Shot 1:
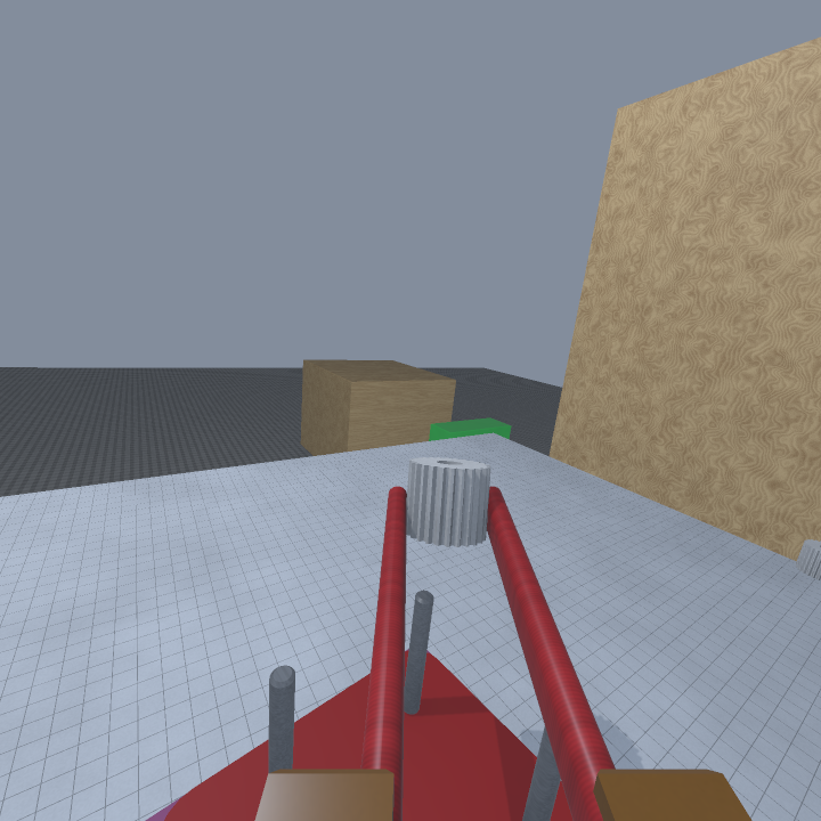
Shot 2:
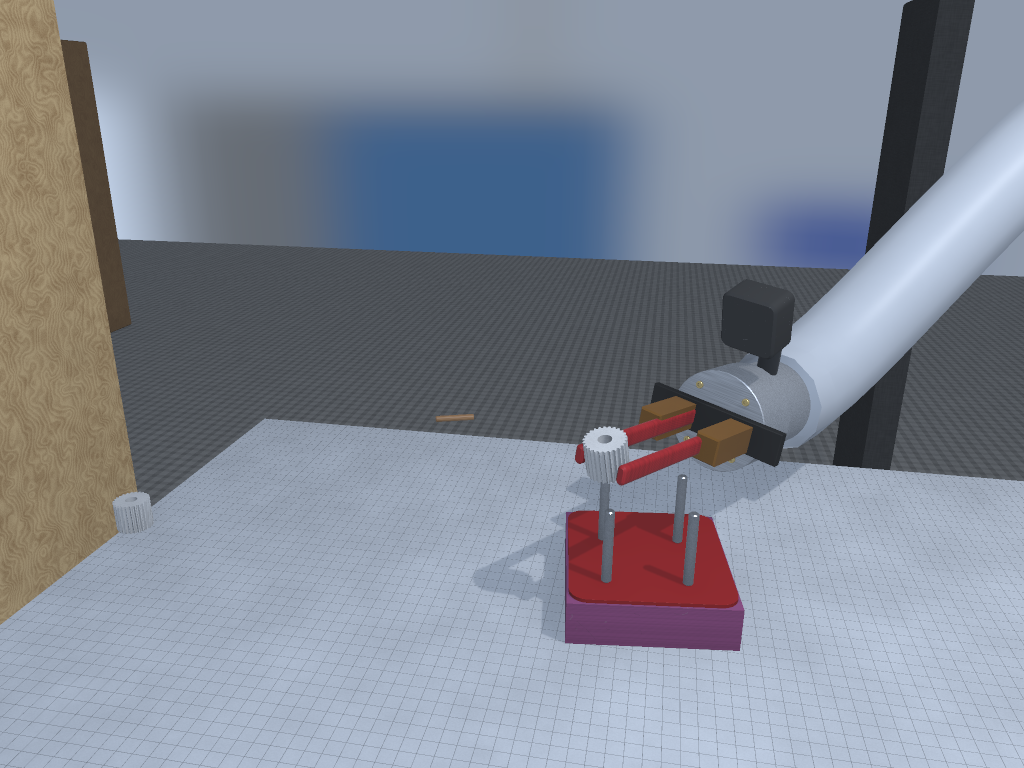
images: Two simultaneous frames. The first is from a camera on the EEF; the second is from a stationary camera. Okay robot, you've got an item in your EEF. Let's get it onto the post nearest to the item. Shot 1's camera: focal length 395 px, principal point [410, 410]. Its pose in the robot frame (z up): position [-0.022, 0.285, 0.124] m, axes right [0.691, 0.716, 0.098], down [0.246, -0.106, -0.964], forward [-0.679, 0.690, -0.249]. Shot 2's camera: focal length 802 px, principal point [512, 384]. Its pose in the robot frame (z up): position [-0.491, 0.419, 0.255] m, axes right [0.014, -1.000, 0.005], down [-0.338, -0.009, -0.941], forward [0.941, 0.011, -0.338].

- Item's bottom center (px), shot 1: [444, 533]
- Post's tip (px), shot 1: [424, 595]
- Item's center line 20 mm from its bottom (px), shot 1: [449, 466]
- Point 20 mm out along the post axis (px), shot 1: [431, 539]
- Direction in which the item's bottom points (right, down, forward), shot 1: [-0.07, 1.00, 0.00]
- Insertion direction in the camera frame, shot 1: [-0.10, 0.96, 0.25]
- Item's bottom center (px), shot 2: [608, 470]
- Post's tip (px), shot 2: [609, 510]
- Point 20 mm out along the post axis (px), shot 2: [611, 478]
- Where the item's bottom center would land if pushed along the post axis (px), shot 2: [606, 507]
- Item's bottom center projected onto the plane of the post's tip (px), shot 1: [436, 599]
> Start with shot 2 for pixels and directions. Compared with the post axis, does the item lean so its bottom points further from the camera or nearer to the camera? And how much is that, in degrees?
Further, 12.5°
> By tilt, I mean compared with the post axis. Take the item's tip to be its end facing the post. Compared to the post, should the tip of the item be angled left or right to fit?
Left.
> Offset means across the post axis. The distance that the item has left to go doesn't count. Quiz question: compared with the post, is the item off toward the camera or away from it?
Away from it
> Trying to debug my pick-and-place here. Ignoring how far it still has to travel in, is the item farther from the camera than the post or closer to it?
Farther
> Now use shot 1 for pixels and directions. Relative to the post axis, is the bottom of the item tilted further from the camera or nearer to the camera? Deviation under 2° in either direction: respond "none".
Nearer
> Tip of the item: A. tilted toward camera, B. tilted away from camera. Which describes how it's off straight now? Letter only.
A
